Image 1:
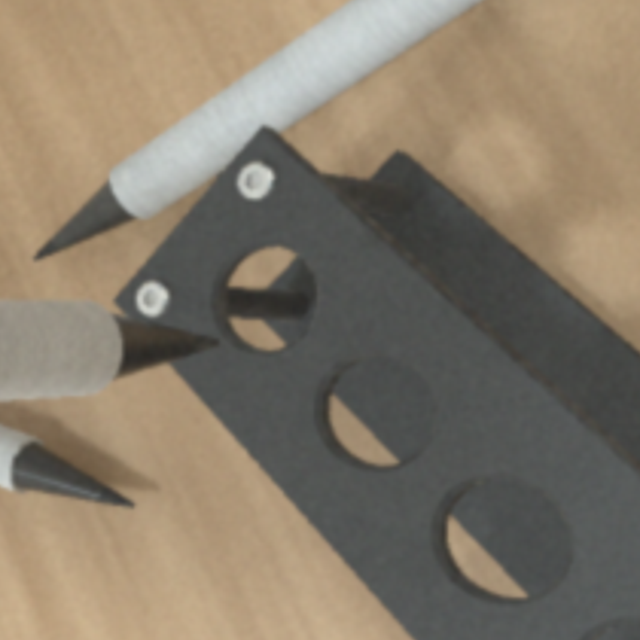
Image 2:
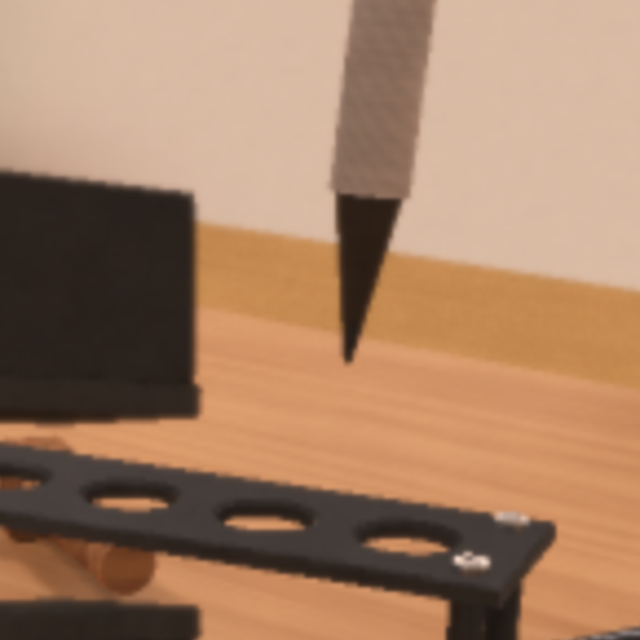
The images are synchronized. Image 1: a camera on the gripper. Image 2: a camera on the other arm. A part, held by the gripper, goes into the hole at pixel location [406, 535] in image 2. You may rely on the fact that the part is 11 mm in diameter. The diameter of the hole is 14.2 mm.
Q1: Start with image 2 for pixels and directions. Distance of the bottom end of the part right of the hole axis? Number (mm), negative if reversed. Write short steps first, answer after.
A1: Leading end at (347, 363), hole at (406, 535)
Gap along the axis ≈ 23.8 mm
Pushed straight in, it lands at (337, 526)
Its miss has a component of 70.1 px left
Scale that way ≈ 7.19 px/mm
Offset = 70.1 / 7.19 = 9.7 mm
So: -9.7
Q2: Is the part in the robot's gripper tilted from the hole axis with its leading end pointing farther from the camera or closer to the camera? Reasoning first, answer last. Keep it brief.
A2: If it were straight, the part would be seen about 77° from end-on
It's seen about 81° from end-on
Its back end leans 81 - 77 = 4° farther from the camera, so its leading end points closer to the camera
So: Closer
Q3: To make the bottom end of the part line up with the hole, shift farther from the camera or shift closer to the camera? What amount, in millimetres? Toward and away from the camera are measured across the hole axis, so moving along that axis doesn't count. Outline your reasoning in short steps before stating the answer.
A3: Image 2: leading end at (347, 363), hole at (406, 535)
Image 1: leading end at (215, 342), hole at (263, 298)
Let g be the gap along the axis, d the offset away from image 2's camera, and s the offset to the right in image 2
s ≈ -9.7 mm
In image 2 it looks 23.2 mm out along the axis: 0.95 g + 0.3 d = 23.2
In image 1 it looks 5.7 mm across the axis (down is positive): 0.91 d - 0.41 s = 5.7
Solving: g = 23.8 mm, d = 1.9 mm
So: 1.9 mm closer
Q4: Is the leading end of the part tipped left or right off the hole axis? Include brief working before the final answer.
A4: Leading end at (347, 363)
30 mm back along its center line: (375, 144)
If it were straight, that would be at (361, 145)
The difference has a component of 14.0 px right
At about 7.51 px/mm, that's 14.0 / 7.51 = 1.9 mm
Its back end leans asin(1.9 / 30) = 4° that way, so its leading end points left
So: Left
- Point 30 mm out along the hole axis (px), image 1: (131, 291)
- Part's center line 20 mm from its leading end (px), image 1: (103, 346)
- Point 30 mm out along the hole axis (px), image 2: (422, 325)
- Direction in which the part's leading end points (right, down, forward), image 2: [-0.09, 0.97, 0.23]
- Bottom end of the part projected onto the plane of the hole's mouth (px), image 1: (318, 344)
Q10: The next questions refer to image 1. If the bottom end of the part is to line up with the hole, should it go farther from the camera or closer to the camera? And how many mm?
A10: 7.9 mm farther
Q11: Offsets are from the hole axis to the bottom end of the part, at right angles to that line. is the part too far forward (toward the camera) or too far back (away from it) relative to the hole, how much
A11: too far forward, 7.9 mm
